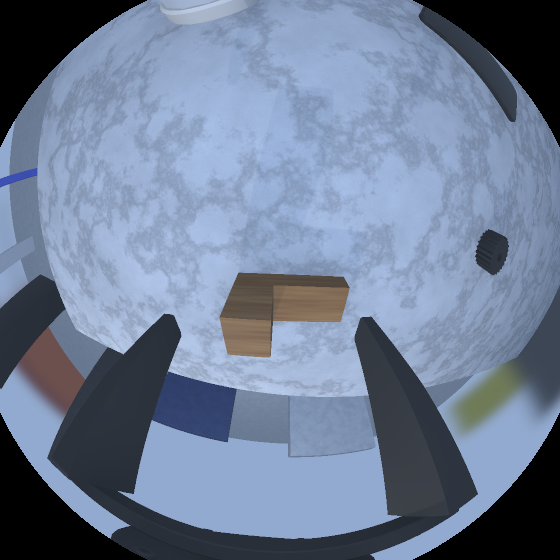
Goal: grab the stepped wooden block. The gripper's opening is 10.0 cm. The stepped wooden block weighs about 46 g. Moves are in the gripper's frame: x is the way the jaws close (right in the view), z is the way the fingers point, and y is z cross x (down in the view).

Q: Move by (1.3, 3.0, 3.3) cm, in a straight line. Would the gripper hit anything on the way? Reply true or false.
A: false

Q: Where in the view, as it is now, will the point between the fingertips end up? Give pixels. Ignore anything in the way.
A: (286, 328)

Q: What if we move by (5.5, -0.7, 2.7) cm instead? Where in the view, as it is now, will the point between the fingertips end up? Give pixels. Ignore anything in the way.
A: (354, 289)

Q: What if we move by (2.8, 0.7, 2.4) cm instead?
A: (311, 311)
